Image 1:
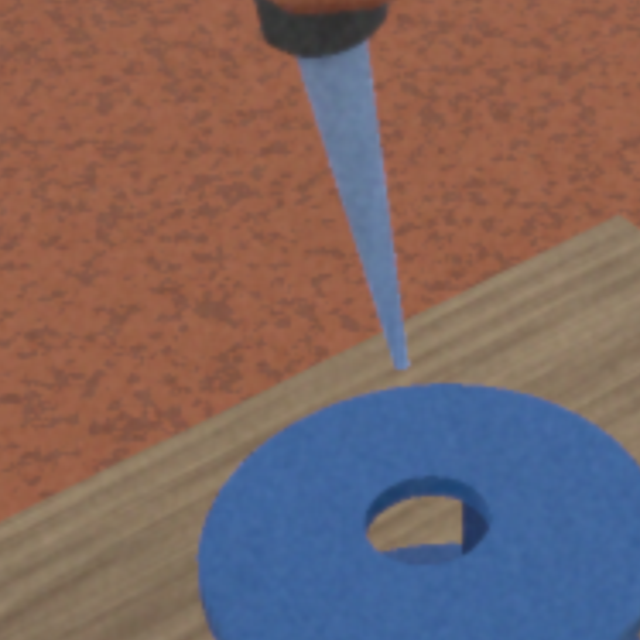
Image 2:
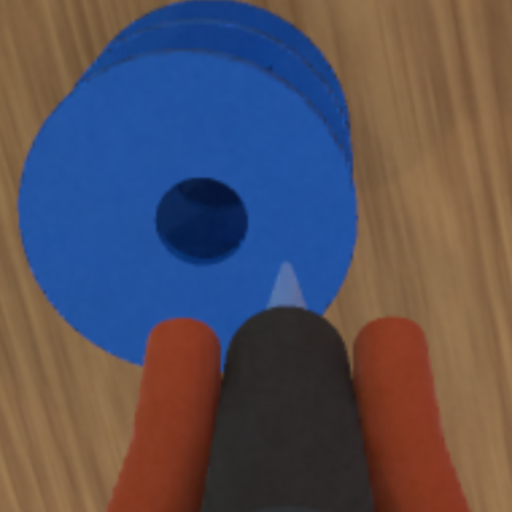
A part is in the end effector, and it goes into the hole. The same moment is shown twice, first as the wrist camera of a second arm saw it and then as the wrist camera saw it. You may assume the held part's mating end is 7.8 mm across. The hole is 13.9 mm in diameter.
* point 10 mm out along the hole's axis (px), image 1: [425, 449]
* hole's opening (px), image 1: [427, 519]
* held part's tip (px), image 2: [286, 267]
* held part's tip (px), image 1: [401, 365]
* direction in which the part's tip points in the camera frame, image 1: [0.10, 0.86, 0.50]
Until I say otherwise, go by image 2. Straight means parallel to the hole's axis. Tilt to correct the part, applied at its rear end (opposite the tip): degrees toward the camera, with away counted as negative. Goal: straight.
-8°
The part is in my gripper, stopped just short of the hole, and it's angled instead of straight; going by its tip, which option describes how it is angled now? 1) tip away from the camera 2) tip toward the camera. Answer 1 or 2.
1
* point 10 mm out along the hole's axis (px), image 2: [195, 244]
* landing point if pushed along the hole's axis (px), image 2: [288, 240]
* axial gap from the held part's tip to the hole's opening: 11.1 mm
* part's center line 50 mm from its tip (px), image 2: [287, 374]
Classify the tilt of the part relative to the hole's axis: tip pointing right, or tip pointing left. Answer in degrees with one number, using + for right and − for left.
0
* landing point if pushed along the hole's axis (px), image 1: [404, 441]
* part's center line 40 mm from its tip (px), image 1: [337, 75]
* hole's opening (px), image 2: [201, 221]
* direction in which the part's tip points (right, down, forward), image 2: [0.00, -0.17, 0.99]
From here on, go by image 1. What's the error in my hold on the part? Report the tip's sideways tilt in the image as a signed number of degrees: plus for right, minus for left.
8°
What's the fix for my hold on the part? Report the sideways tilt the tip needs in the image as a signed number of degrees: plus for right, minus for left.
-8°
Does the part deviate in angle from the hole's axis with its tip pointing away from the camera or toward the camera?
away
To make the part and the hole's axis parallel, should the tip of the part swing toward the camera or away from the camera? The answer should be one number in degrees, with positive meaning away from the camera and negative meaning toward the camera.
-2
